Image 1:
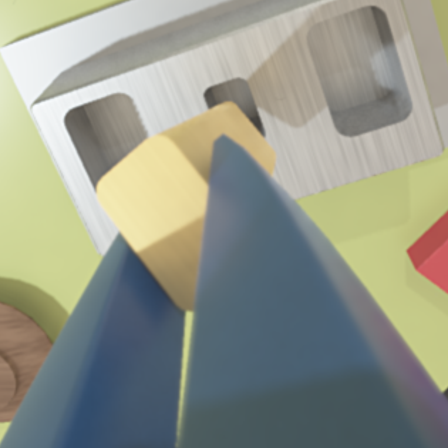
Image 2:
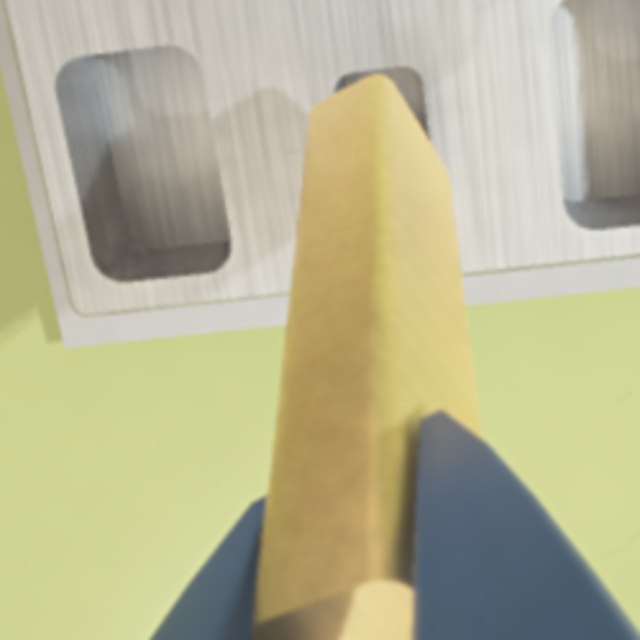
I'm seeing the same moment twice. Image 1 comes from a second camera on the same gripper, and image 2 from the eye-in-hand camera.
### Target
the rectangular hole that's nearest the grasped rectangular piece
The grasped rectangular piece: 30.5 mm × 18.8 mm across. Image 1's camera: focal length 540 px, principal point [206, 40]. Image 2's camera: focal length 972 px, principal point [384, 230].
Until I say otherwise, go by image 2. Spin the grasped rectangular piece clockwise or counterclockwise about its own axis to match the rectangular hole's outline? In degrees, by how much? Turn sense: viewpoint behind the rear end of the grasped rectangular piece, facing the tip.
Clockwise, 22.0 degrees
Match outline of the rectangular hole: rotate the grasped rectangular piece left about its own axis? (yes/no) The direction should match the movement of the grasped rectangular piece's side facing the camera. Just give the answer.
No
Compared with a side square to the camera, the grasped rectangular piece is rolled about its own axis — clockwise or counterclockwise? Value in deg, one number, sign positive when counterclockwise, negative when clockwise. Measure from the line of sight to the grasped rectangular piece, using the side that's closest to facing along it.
28.8
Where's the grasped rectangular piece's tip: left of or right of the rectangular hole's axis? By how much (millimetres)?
0 mm
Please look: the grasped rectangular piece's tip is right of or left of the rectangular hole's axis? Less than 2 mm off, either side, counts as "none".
none
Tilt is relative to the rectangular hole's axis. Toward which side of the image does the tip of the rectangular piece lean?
Left
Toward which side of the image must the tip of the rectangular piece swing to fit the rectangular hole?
Right
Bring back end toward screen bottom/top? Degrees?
Toward screen top, 19.5°
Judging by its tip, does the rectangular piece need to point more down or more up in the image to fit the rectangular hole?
down
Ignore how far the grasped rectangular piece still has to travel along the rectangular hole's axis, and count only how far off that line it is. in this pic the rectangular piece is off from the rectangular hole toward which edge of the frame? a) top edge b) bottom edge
a
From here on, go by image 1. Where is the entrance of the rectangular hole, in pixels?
[234, 114]
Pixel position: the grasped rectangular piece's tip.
[236, 142]
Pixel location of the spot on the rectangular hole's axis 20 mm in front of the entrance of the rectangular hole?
[235, 134]
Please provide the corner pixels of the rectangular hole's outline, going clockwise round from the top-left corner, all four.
[200, 89], [244, 74], [268, 139], [225, 153]
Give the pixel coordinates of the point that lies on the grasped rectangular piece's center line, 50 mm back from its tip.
[219, 164]
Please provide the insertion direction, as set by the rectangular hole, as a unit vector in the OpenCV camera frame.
[0.04, -0.27, 0.96]
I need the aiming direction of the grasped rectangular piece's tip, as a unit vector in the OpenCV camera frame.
[0.16, 0.05, 0.99]
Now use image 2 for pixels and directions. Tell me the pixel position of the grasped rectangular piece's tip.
[380, 148]
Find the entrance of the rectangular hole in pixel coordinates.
[385, 139]
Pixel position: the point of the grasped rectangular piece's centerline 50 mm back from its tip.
[383, 303]
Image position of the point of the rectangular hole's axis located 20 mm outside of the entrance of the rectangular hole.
[381, 156]
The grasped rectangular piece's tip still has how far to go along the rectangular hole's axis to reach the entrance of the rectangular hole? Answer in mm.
23 mm
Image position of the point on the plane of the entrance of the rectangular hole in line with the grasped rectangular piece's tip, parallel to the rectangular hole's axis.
[385, 129]
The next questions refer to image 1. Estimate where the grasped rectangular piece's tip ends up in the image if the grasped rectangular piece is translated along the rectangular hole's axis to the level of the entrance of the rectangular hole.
[236, 119]
